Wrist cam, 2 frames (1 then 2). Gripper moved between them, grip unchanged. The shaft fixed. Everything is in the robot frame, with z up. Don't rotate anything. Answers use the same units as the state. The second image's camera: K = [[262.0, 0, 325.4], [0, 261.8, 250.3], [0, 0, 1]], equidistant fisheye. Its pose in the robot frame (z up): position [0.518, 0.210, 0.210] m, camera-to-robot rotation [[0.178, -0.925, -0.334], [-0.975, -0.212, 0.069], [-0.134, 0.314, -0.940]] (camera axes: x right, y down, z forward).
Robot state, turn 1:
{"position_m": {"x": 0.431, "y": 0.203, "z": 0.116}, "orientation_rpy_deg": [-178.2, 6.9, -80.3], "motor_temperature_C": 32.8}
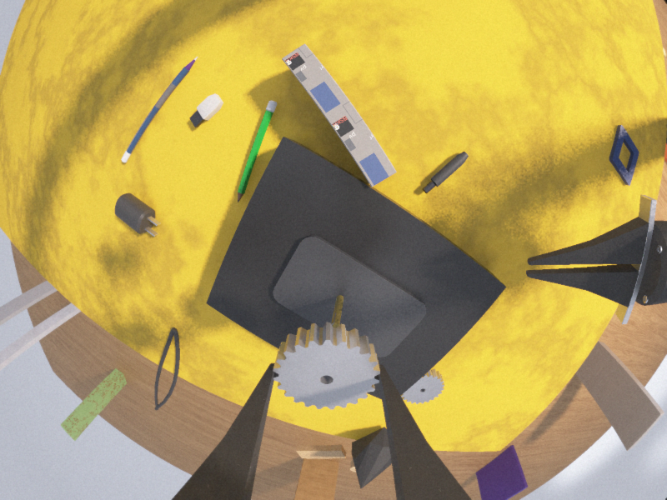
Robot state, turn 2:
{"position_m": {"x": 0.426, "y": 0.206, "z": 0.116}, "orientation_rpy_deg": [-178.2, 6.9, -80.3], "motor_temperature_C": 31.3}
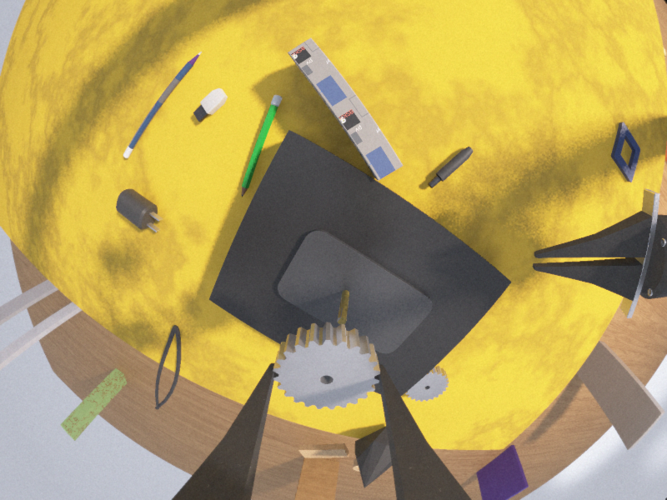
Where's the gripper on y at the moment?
0.206 m
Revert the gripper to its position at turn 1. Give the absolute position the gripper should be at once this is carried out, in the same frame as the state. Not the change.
{"x": 0.431, "y": 0.203, "z": 0.116}
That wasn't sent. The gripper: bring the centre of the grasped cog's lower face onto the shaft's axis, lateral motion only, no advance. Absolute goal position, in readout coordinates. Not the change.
{"x": 0.427, "y": 0.202, "z": 0.116}
